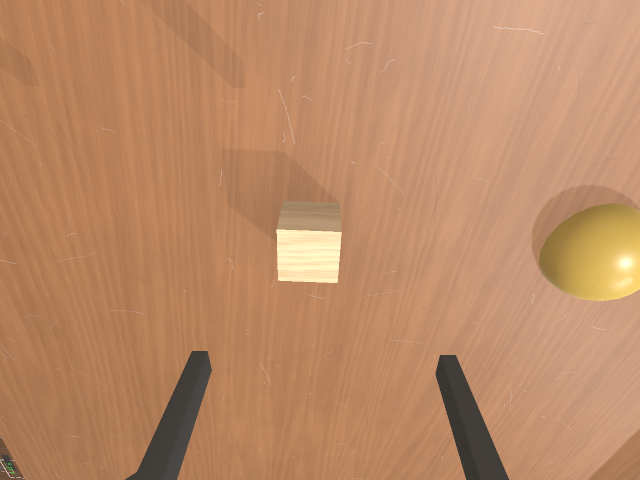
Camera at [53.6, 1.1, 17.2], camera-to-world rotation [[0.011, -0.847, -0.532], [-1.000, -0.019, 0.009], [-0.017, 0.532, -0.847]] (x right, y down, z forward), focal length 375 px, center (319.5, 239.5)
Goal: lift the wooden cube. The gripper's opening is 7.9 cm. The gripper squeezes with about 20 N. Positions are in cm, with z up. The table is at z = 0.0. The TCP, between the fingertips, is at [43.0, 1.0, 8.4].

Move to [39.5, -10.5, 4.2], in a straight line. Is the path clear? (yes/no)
yes

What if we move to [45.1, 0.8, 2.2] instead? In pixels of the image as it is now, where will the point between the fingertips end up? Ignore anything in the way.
[330, 222]

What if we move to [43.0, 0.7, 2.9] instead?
[330, 269]
